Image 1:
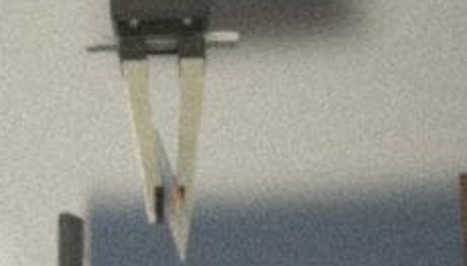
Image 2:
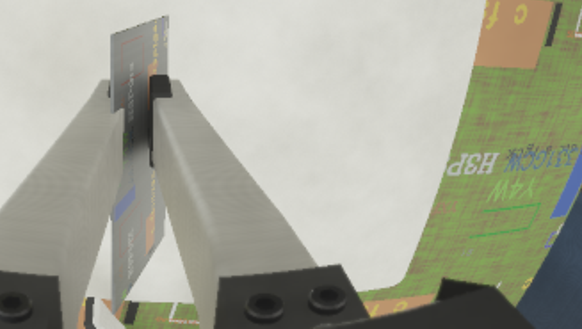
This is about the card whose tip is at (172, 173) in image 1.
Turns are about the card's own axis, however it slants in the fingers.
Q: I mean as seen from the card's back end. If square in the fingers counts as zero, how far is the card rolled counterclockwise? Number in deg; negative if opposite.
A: -18
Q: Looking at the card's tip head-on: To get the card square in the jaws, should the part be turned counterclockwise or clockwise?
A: Clockwise
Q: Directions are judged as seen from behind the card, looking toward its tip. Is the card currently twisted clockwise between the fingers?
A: Yes
